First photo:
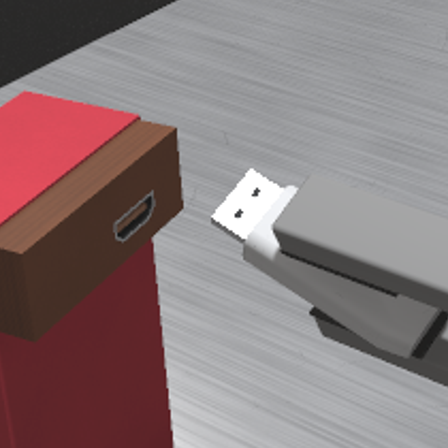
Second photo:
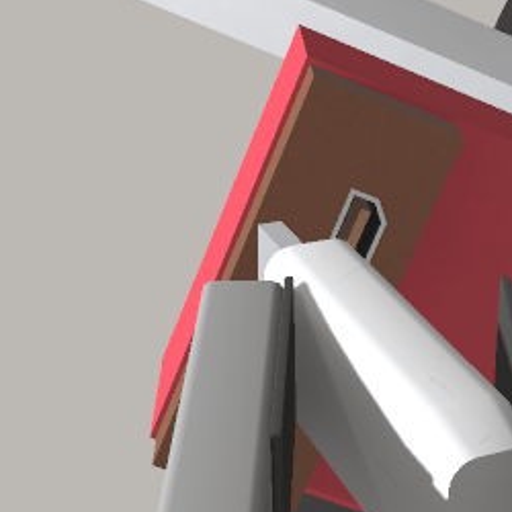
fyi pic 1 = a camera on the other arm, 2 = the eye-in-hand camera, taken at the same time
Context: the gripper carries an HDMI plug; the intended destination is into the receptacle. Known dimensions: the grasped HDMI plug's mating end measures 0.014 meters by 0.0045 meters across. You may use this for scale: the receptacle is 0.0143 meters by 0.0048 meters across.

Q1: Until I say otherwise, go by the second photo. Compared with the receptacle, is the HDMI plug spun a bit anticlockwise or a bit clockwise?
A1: anticlockwise

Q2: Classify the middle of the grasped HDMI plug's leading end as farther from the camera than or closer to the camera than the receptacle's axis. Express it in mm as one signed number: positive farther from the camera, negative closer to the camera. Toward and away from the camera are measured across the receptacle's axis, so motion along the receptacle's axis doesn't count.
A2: -6

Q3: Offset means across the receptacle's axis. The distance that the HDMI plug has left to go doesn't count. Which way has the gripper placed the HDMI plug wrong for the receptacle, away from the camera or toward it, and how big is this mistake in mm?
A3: Toward the camera, 6 mm.

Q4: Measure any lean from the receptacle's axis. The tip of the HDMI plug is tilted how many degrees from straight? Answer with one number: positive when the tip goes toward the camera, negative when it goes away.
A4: +13.0°

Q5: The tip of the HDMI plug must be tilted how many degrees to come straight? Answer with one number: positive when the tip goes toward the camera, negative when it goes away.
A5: -13.0°
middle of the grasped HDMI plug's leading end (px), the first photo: (229, 197)
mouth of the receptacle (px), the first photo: (134, 218)
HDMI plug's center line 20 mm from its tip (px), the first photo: (310, 249)
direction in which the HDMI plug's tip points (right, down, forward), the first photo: [-0.82, -0.52, 0.24]
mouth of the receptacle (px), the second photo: (349, 250)
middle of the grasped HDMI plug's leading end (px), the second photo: (275, 277)
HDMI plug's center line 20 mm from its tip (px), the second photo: (350, 362)
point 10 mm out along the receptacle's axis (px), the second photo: (355, 273)
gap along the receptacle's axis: 24 mm
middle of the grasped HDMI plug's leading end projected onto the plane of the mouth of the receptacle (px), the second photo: (272, 219)
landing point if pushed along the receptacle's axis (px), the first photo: (130, 174)

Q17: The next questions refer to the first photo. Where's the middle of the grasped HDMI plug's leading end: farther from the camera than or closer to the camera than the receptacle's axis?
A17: closer

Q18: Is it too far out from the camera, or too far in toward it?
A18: Too far in toward the camera, 6 mm.

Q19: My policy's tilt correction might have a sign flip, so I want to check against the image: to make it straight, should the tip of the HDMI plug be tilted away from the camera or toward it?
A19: The tip should be tilted away from the camera.

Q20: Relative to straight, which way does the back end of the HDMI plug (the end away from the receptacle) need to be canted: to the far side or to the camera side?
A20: Camera side
